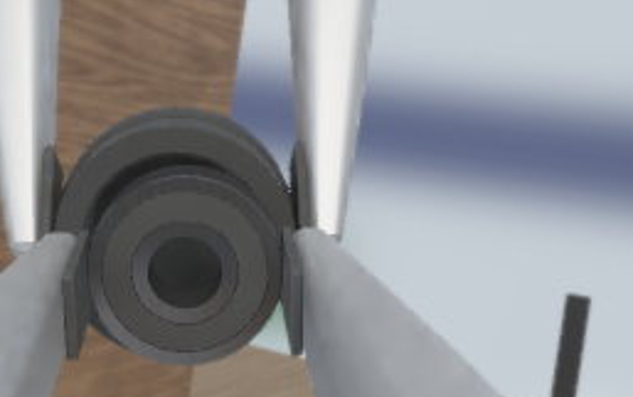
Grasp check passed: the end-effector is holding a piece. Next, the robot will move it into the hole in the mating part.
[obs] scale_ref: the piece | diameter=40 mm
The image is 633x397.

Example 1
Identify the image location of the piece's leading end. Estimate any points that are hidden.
(186,256)
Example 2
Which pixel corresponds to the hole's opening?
(175,245)
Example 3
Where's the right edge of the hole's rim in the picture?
(264,250)
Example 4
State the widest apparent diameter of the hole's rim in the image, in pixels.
179 px
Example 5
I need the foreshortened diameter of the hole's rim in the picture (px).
172 px
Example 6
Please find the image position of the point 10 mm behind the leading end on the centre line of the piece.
(185,269)
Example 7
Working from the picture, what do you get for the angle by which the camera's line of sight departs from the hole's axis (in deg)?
15°
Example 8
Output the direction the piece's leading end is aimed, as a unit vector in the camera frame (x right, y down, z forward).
[0.00, -0.18, 0.98]
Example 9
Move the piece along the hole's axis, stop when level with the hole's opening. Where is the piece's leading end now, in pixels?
(186,244)
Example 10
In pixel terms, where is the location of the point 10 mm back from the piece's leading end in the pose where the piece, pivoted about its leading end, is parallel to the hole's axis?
(185,269)
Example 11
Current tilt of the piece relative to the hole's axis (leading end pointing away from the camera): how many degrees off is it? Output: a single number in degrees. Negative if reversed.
0
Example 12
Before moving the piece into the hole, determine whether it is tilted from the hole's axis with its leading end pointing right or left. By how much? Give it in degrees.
Right, 1°
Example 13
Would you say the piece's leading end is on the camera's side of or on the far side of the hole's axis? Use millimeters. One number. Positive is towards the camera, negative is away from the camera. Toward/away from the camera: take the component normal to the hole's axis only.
0.4
